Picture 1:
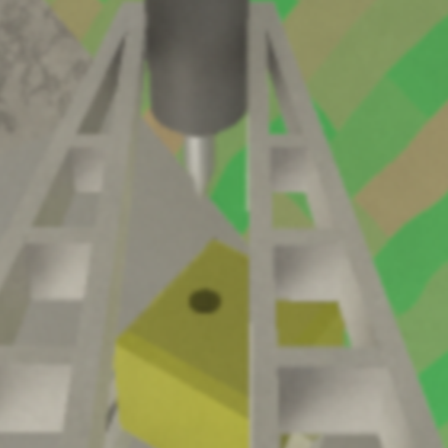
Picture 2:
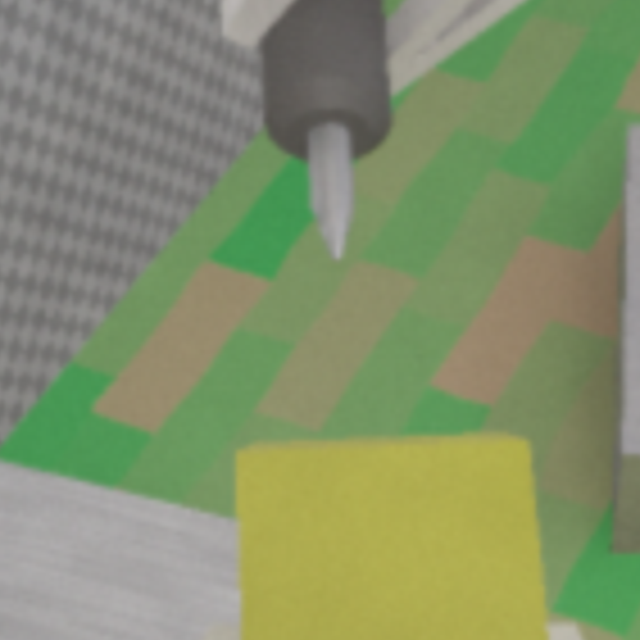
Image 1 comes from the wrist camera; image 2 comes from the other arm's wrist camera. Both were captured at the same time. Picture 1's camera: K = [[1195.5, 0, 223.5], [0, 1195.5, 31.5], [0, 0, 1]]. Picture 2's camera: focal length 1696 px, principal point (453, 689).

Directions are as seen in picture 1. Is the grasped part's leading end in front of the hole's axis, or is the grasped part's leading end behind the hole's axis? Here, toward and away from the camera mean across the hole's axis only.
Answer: in front

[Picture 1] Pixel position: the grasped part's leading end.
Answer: (201, 197)

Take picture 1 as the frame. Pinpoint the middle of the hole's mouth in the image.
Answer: (204, 301)

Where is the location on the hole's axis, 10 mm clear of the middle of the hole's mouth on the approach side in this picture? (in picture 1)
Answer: (203, 254)

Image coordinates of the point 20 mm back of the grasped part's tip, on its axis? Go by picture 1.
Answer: (198, 81)

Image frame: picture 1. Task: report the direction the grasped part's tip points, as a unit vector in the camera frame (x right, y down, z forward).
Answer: [0.01, 0.82, 0.57]

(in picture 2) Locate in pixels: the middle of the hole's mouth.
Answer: (329, 499)

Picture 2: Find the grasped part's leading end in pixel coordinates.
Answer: (336, 260)

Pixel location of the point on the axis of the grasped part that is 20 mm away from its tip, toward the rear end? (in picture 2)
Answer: (326, 92)

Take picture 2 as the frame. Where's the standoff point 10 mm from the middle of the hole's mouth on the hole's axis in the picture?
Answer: (324, 405)

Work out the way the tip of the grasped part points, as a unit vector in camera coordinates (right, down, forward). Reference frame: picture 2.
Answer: [0.07, 0.93, -0.36]

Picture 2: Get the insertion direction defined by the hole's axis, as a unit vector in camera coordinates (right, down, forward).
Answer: [0.07, 0.93, -0.36]

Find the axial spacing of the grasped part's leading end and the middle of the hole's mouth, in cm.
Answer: 2.42 cm

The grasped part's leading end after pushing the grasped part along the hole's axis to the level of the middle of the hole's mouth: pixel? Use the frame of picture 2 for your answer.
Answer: (349, 484)

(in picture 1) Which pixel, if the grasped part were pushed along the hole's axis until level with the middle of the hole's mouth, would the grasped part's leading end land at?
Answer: (204, 318)
